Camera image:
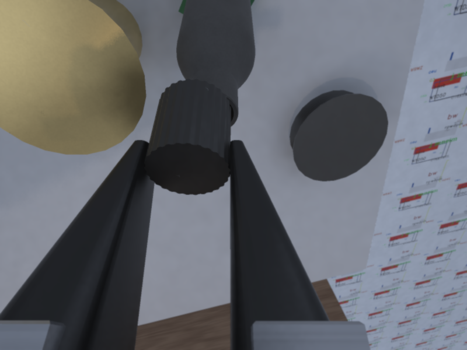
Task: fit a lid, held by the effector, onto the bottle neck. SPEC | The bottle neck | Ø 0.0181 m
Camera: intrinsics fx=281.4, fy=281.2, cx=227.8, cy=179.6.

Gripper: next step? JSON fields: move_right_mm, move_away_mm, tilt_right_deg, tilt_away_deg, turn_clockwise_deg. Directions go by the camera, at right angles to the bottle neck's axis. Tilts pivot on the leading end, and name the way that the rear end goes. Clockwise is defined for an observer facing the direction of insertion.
{"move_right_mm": 6.1, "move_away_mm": 1.6, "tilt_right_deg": 0, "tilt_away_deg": -1, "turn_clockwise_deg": 0}
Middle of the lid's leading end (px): (195, 110)
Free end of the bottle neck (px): (212, 114)
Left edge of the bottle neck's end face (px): (186, 111)
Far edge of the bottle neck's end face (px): (210, 132)
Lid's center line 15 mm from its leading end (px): (191, 142)
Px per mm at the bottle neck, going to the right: 2.9
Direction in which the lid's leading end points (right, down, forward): [0.01, -0.81, 0.58]

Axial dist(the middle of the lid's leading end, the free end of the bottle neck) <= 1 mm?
Yes
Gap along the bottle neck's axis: 0.8 mm
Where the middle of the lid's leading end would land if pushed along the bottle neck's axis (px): (195, 108)
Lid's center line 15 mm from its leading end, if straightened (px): (191, 141)
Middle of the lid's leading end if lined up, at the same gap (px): (212, 115)
